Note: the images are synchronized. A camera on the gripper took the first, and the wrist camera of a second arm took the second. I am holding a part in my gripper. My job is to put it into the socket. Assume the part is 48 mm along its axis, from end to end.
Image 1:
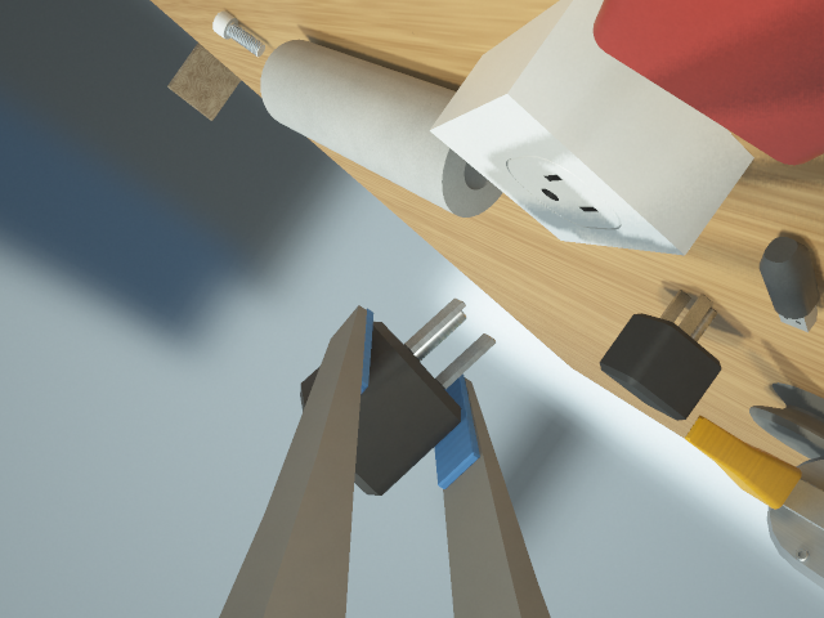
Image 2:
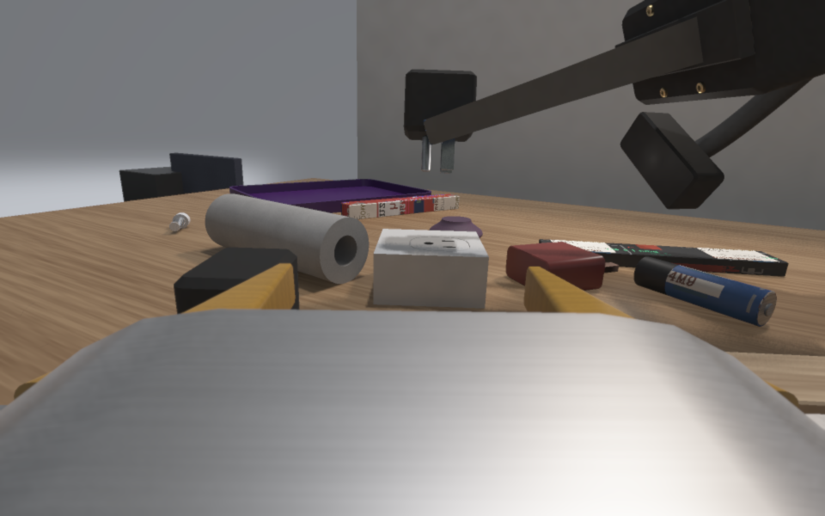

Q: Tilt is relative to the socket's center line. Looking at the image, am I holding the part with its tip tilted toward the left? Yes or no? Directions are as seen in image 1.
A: No

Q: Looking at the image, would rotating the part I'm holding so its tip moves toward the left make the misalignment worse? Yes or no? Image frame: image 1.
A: No

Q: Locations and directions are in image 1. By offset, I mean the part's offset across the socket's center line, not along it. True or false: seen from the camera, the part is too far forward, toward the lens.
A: False

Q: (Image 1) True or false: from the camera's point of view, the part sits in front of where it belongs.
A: False

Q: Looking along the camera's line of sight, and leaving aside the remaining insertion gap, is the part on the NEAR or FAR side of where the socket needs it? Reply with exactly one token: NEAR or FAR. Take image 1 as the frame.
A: FAR

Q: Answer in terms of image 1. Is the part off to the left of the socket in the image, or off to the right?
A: It's off to the left.

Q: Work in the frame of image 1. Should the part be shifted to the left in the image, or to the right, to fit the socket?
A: It should be shifted to the right.

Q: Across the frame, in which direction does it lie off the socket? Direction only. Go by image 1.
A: left

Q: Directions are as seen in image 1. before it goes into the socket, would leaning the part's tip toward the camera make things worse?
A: no

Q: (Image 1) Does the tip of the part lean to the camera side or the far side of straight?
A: It leans to the far side, by 5.4°.
